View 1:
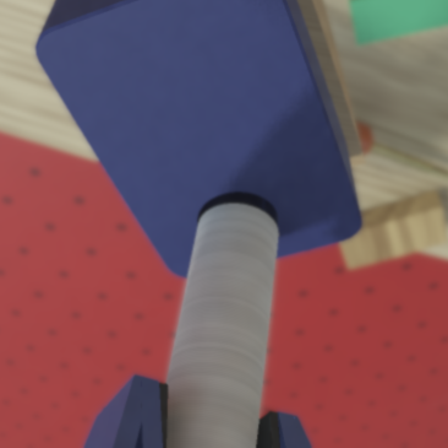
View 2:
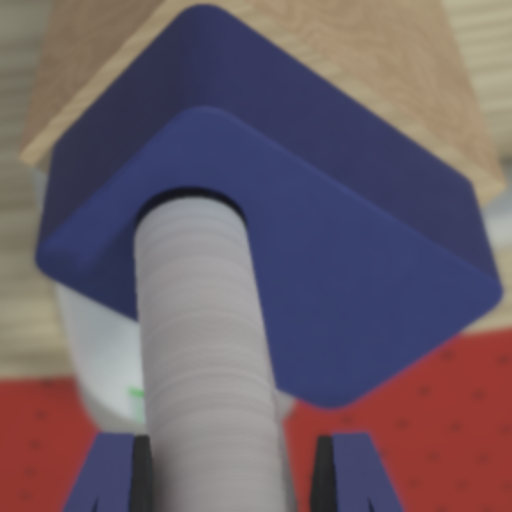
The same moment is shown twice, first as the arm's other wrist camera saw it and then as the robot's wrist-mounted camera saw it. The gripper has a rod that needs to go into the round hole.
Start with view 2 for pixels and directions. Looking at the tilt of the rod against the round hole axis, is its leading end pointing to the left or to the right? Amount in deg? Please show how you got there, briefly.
Leading end at (190, 241)
30 mm back along its center line: (214, 434)
If it were straight, that would be at (188, 450)
The difference has a component of 25.2 px to the right
At about 9.95 px/mm, that's 25.2 / 9.95 = 2.5 mm
Its rear end leans asin(2.5 / 30) = 5° that way, so its leading end points to the left
Answer: left, 5°
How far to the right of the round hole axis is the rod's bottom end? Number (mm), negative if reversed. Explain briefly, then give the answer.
Leading end at (190, 241), round hole at (190, 226)
Gap along the axis ≈ 2.6 mm
Pushed straight in, it lands at (190, 226)
Its miss has a component of 0.2 px to the left
Scale that way ≈ 8.05 px/mm
Offset = 0.2 / 8.05 = 0.0 mm
Answer: 0.0
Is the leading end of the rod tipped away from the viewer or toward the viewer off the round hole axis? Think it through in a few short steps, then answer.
If it were straight, the rod would be seen about 47° from end-on
It's seen about 41° from end-on
Its rear end leans 47 - 41 = 6° toward the viewer, so its leading end points away from the viewer
Answer: away
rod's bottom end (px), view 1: (238, 231)
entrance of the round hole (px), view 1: (237, 221)
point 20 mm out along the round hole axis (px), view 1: (239, 314)
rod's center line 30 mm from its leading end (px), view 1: (214, 386)
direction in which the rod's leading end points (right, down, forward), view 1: [0.15, -0.60, 0.79]
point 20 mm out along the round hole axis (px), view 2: (189, 354)
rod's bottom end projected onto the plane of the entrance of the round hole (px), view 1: (237, 221)
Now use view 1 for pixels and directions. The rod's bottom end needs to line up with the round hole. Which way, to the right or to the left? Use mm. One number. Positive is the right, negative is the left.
0.0
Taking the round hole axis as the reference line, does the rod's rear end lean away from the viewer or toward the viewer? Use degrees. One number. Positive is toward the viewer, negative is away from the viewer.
-2
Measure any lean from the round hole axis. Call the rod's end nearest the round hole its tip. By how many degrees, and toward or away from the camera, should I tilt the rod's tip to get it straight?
2 degrees, away from the camera.
